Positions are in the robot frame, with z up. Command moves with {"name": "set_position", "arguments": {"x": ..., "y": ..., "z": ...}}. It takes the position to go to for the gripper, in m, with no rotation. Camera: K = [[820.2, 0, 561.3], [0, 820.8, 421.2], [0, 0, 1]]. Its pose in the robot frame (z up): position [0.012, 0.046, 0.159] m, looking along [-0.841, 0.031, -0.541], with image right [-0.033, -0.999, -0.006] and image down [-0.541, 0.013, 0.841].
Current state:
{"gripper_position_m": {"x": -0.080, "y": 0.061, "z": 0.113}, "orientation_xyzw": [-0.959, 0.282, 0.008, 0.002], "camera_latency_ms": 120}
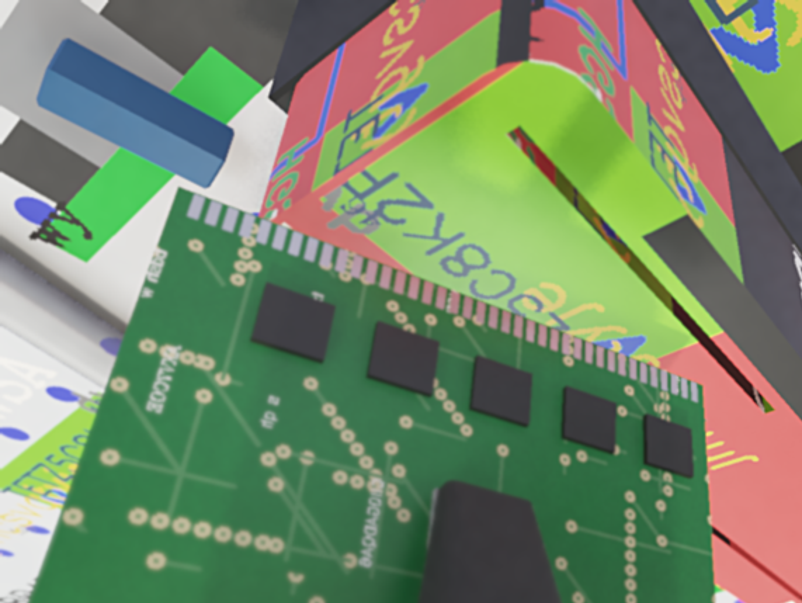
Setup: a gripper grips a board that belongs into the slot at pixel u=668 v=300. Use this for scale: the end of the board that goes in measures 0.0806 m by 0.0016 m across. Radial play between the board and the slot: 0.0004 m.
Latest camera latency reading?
120 ms
